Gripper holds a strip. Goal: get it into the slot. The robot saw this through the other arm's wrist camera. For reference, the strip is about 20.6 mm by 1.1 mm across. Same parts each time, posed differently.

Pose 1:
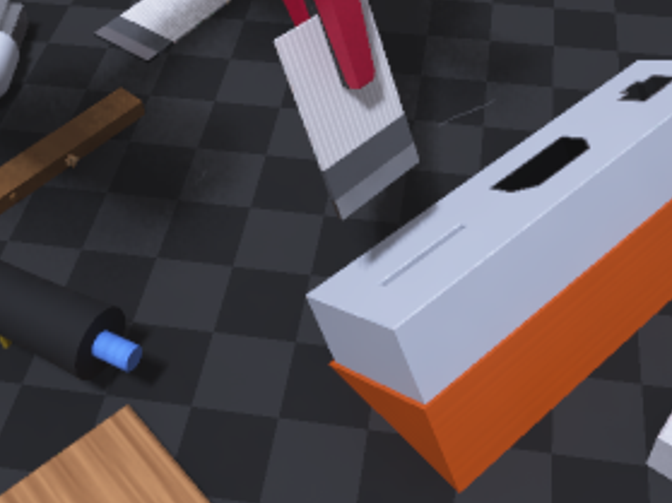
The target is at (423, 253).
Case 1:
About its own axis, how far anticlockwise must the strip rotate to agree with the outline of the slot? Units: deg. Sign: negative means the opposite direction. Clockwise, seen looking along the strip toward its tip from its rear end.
-6
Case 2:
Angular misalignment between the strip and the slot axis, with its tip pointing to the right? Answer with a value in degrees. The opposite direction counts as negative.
-3
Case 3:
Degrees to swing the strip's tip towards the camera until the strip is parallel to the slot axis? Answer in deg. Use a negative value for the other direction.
5
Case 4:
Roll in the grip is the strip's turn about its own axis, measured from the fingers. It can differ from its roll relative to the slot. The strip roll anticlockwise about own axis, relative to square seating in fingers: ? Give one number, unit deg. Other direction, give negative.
0
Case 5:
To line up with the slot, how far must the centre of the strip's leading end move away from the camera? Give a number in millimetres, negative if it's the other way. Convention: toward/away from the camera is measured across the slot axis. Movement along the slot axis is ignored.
6
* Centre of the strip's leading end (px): (380, 189)

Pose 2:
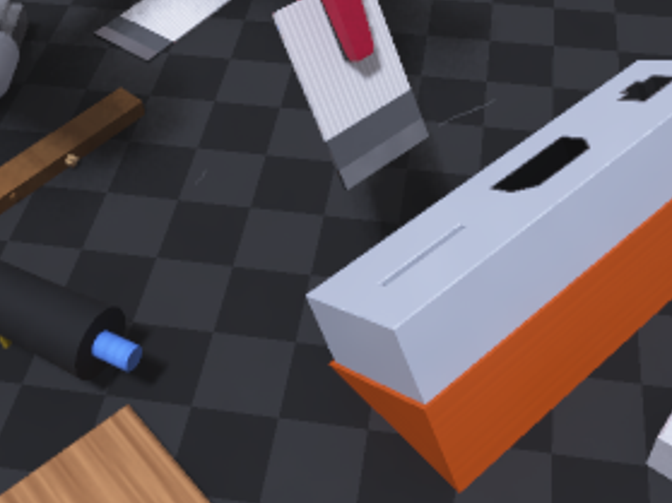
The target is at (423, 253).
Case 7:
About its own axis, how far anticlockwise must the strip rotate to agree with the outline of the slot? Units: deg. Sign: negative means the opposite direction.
0
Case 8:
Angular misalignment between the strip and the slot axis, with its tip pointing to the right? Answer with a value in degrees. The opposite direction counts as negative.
0
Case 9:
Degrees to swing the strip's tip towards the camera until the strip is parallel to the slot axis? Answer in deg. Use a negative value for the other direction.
0
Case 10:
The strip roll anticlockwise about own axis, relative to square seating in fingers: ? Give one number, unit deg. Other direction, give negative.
0
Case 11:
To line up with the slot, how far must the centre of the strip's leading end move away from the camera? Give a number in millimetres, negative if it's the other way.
0
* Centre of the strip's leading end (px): (387, 162)

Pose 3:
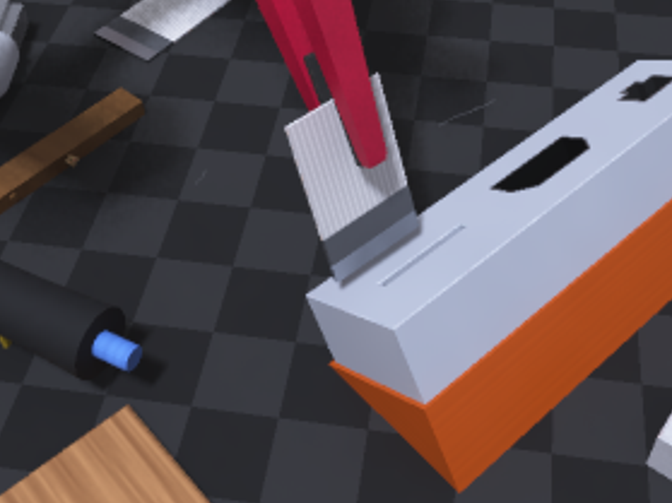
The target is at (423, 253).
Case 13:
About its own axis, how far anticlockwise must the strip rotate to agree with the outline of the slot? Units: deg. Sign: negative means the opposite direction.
2
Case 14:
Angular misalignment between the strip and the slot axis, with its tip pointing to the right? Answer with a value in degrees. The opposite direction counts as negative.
-5
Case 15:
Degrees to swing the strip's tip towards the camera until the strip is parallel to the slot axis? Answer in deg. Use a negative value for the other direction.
12
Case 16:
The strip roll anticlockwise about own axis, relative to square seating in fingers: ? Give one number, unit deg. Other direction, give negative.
-2
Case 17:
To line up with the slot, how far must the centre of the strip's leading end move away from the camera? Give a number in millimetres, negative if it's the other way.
-1
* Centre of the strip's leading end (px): (377, 252)

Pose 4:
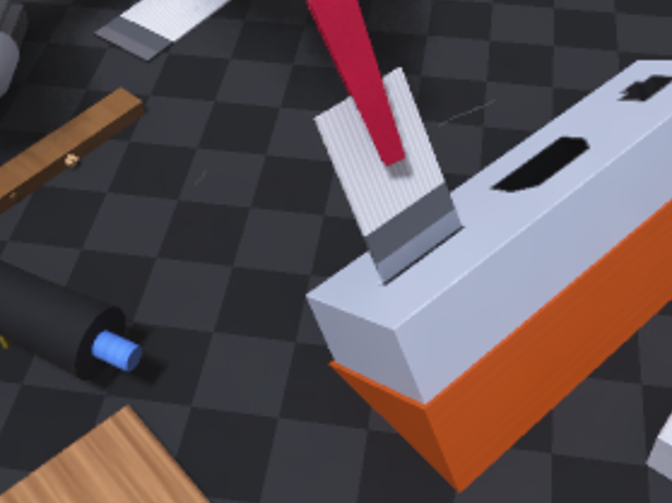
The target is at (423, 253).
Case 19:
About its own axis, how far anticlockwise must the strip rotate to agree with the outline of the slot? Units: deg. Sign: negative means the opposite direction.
0
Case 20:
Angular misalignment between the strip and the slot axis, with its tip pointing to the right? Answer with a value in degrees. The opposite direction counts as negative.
0
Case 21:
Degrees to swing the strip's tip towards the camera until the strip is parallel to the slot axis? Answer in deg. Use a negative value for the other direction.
0
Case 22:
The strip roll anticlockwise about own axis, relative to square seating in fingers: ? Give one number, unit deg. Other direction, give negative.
27
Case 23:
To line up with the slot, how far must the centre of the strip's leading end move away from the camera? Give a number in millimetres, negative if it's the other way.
0
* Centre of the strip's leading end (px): (422, 252)

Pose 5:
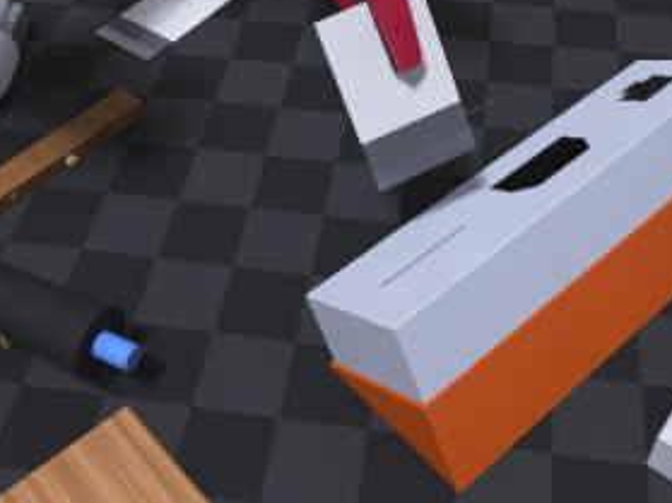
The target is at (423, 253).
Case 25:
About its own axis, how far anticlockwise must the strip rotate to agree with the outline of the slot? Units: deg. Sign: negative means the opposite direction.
21
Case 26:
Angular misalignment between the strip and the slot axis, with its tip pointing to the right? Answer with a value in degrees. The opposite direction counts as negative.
-1
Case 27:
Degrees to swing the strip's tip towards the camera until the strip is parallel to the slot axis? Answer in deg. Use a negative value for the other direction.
0
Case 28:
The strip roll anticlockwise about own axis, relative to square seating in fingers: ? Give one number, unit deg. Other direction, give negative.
-21
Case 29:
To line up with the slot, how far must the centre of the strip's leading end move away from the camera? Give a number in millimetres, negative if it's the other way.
-4
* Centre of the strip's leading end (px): (427, 168)

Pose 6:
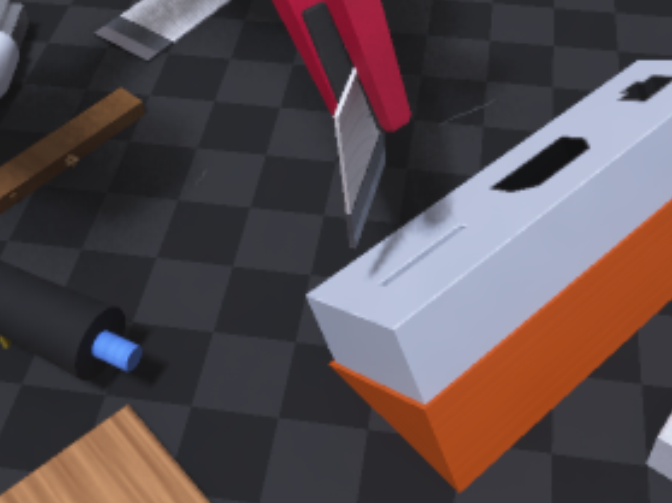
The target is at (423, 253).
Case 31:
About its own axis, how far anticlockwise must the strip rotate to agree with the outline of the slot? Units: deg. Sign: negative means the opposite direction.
-31
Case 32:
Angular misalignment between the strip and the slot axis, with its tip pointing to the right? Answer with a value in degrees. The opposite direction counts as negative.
-11
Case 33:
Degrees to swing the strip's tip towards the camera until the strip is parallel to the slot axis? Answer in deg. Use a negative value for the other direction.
31
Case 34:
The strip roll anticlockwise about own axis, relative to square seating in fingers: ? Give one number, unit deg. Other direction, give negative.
29
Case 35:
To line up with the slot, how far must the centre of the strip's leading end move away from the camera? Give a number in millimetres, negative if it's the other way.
4
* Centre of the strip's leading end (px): (368, 202)

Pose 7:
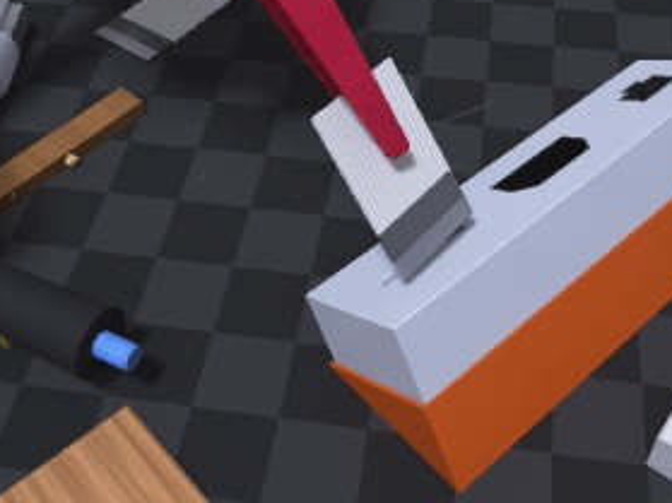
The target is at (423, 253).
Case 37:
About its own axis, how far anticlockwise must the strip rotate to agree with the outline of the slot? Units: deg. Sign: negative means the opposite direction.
-5
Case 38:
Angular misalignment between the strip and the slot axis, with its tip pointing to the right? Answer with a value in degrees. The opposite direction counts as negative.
7
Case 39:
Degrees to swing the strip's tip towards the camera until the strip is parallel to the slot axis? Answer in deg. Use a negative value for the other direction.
-1
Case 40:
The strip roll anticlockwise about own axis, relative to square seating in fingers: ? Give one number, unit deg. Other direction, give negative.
22
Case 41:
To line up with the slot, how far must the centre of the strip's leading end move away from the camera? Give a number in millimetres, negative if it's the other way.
5
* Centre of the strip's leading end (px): (438, 245)

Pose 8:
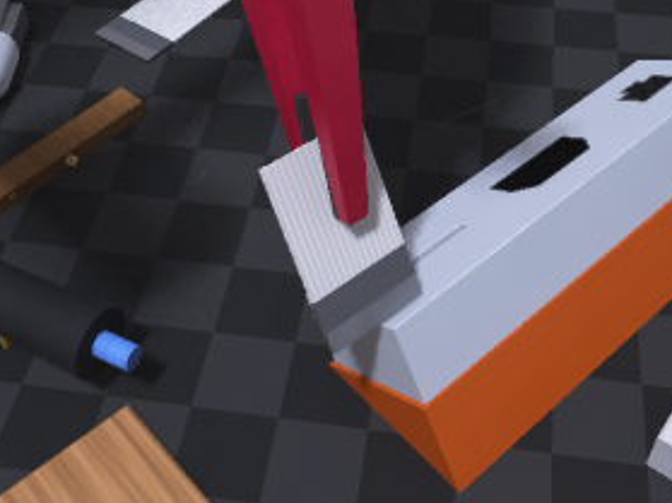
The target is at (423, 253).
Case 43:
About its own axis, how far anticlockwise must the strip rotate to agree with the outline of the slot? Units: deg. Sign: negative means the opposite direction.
-2
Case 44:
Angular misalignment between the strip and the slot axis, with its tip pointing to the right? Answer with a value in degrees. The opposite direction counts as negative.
-2
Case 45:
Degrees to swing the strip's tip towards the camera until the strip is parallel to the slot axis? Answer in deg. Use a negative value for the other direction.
-2
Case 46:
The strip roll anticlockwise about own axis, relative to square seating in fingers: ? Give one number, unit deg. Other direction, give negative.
6
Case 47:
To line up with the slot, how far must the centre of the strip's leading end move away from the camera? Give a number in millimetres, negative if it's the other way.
20
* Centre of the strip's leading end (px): (377, 322)
